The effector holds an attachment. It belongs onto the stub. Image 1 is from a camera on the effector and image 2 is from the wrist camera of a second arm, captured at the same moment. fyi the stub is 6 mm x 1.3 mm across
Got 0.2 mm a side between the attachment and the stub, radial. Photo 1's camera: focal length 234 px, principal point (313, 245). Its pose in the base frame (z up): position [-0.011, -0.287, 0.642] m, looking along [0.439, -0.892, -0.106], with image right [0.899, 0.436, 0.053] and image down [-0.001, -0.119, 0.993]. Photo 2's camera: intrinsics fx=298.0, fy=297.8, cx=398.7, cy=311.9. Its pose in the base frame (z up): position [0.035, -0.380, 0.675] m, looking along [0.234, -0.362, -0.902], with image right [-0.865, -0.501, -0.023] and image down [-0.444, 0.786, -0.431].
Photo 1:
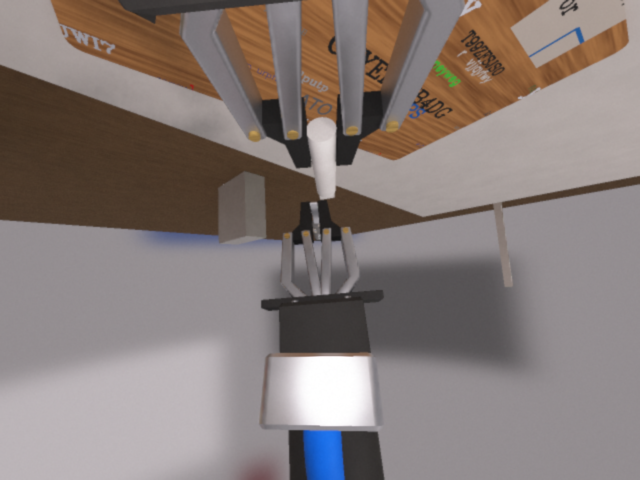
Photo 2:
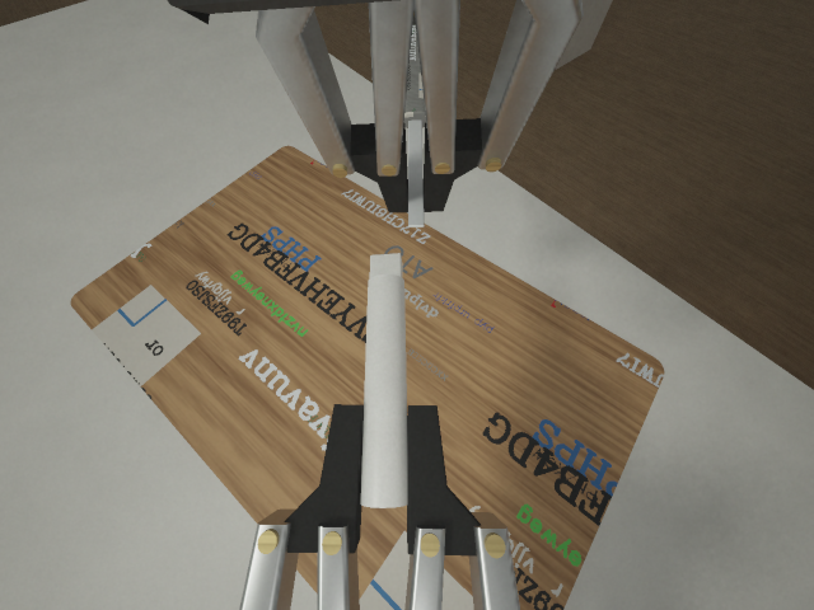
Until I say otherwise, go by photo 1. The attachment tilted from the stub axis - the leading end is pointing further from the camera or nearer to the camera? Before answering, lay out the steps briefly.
If it were straight, the attachment would be seen about 23° from end-on
It's seen about 21° from end-on
Its back end leans 23 - 21 = 2° nearer to the camera, so its leading end points further from the camera
Answer: Further

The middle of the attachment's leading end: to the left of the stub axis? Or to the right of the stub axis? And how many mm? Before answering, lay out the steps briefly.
Leading end at (326, 194), stub at (313, 203)
Gap along the axis ≈ 13.1 mm
Pushed straight on, it lands at (326, 201)
Its miss has a component of 13.6 px to the right
Scale that way ≈ 1.28 px/mm
Offset = 13.6 / 1.28 = 10.6 mm
Answer: Right, 10.6 mm

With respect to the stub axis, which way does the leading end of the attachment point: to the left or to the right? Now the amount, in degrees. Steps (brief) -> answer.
Leading end at (326, 194)
50 mm back along its center line: (323, 159)
If it were straight, that would be at (325, 156)
The difference has a component of 2.4 px to the left
At about 1.93 px/mm, that's 2.4 / 1.93 = 1.2 mm
Its back end leans asin(1.2 / 50) = 1° that way, so its leading end points to the right
Answer: Right, 1 deg

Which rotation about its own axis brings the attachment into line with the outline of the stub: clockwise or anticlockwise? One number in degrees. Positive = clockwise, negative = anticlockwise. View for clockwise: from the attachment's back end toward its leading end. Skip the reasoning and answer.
+3

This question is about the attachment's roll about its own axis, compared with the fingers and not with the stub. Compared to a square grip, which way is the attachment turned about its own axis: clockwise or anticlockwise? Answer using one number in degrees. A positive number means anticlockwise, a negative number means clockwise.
+6
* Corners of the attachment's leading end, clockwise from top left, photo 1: (318, 192), (333, 189), (334, 197), (320, 199)
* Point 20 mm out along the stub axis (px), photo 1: (311, 192)
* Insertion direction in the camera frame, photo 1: [0.06, 0.19, 0.98]
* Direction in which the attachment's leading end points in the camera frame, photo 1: [0.09, 0.15, 0.99]
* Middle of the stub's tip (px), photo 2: (416, 226)
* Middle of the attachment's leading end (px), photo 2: (386, 258)
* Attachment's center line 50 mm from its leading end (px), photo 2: (385, 404)
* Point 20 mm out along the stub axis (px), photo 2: (416, 275)
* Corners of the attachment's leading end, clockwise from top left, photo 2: (370, 254), (400, 252), (402, 261), (373, 263)
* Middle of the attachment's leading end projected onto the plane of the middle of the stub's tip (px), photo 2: (387, 227)
